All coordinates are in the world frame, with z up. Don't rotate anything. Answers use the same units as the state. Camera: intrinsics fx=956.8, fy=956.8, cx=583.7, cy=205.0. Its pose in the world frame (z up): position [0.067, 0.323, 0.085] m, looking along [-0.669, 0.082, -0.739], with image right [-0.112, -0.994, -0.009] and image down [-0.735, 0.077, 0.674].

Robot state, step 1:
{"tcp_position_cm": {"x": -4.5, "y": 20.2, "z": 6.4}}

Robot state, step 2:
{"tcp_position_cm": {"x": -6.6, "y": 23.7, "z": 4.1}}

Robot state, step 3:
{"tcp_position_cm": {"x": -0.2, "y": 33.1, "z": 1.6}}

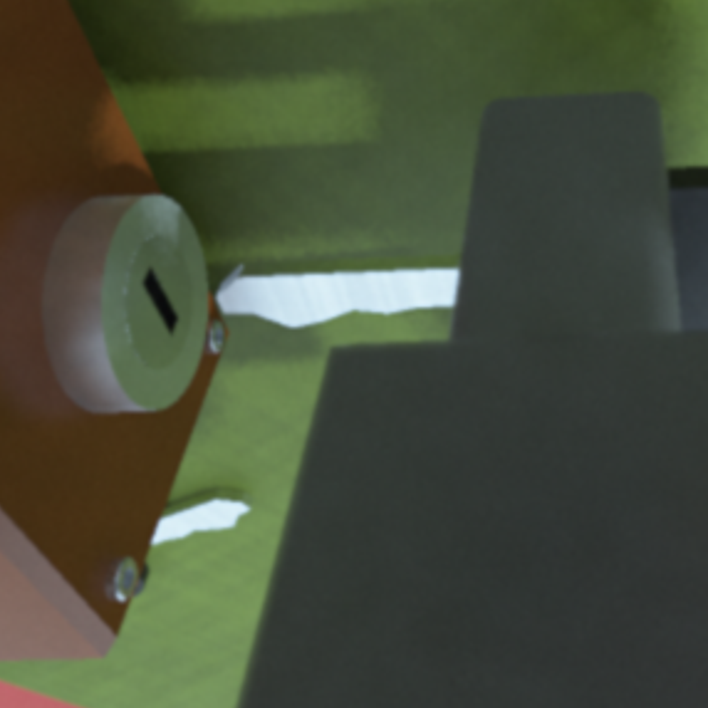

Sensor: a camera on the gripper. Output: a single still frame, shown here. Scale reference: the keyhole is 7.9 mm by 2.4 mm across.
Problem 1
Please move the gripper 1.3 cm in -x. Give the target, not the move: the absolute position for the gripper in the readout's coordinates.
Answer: {"x": -1.5, "y": 33.1, "z": 1.6}
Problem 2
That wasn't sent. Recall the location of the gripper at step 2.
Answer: {"x": -6.6, "y": 23.7, "z": 4.1}
